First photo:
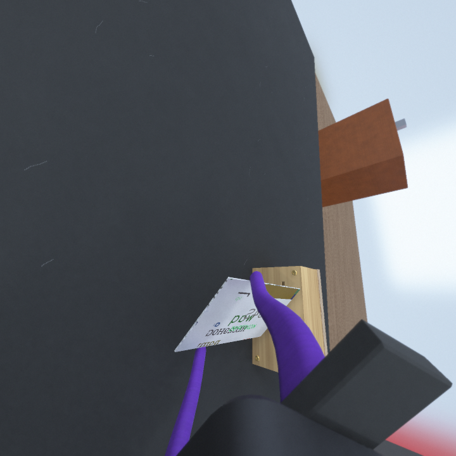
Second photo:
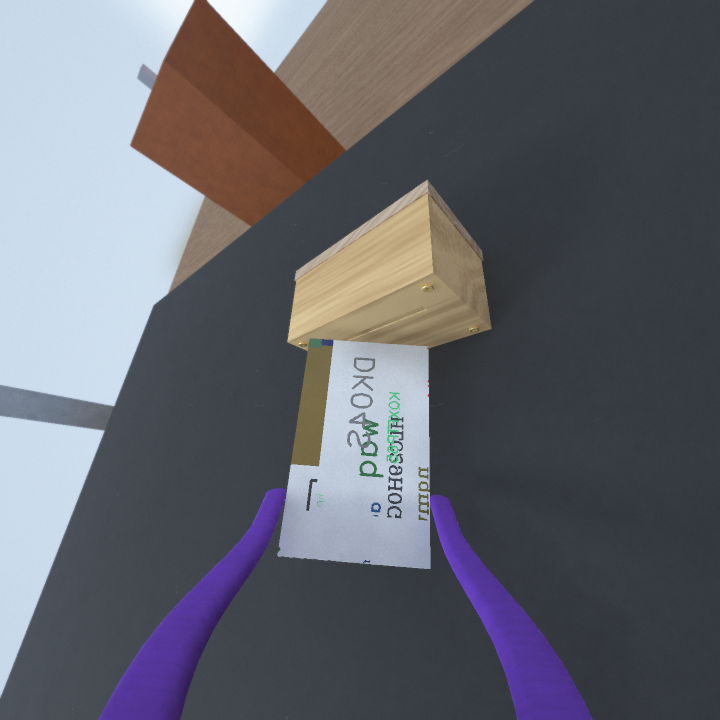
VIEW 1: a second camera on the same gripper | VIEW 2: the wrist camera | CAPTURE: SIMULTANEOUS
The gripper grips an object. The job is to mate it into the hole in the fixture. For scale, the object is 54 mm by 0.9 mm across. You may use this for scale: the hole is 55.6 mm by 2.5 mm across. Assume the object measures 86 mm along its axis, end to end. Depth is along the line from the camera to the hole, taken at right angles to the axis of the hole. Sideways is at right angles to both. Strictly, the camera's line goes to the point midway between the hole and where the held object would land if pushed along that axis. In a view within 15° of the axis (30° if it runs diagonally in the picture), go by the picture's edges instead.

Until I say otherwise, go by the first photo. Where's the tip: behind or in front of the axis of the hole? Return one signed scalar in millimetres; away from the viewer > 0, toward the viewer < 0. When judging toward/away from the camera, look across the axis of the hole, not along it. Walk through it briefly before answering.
The first photo: tip at (279,313), hole at (284,316)
The second photo: tip at (368,342), hole at (371,329)
Let g be the gap along the axis, d the offset away from the first photo's camera, and s the offset downward in the first photo
s ≈ -3.0 mm
In the first photo it looks 3.1 mm out along the axis: 0.47 g + 0.88 d + 0.01 s = 3.1
In the second photo it looks 5.8 mm out along the axis: 0.87 g + 0.28 d - 0.4 s = 5.8
Solving: g = 5.0 mm, d = 0.9 mm
=> 0.9
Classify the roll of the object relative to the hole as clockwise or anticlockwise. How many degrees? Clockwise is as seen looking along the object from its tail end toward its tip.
clockwise, 43°
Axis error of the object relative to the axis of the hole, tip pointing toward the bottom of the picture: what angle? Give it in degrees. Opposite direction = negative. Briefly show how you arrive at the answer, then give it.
Tip at (279,313)
50 mm back along its center line: (242,314)
If it were straight, that would be at (241,318)
The difference has a component of 3.5 px toward the top of the picture
At about 1.69 px/mm, that's 3.5 / 1.69 = 2.1 mm
Its tail end leans asin(2.1 / 50) = 2° that way, so its tip points toward the bottom of the picture
=> 2
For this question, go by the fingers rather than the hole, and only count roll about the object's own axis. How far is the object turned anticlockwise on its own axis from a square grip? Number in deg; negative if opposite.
0
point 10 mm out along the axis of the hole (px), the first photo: (278,317)
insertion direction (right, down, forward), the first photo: [0.67, 0.23, 0.70]
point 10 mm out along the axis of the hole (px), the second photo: (370,349)
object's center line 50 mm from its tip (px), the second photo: (360,456)
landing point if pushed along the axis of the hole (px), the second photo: (369,332)
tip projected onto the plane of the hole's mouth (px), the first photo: (282,312)
